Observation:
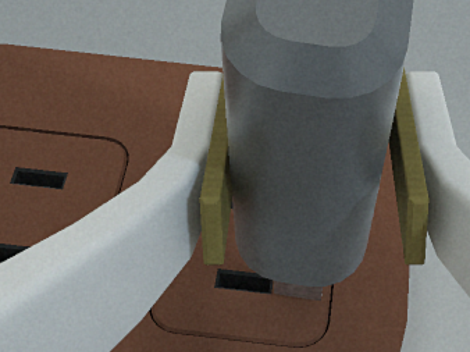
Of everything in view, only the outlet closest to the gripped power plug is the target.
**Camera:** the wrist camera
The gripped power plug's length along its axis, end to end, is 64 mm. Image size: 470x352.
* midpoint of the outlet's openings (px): (251, 241)
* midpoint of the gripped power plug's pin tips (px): (305, 249)
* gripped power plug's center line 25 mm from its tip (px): (311, 163)
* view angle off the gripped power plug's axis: 23°
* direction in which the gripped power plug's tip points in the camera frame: [-0.04, 0.54, 0.84]
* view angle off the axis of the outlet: 31°
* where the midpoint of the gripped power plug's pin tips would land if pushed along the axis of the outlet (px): (304, 256)
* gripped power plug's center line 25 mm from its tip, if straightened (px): (314, 138)
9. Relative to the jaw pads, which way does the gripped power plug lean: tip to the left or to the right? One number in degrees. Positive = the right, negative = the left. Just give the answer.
-2
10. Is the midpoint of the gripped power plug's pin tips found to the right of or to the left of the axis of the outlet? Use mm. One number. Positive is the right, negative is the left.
7.5
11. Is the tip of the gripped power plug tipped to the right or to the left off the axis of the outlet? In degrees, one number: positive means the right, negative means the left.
0
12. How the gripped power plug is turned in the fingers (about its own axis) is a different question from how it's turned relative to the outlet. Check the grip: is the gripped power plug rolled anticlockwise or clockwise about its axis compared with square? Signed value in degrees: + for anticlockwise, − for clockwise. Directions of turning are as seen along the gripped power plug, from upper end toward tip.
-8
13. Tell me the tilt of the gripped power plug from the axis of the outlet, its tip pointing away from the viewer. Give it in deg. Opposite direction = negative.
8
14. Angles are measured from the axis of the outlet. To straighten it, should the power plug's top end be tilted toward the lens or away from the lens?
Away from the lens, 8 degrees.
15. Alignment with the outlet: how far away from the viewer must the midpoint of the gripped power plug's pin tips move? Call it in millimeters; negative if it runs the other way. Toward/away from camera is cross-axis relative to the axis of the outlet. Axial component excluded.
2.2
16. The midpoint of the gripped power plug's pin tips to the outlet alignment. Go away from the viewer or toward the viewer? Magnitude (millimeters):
2.2 mm away
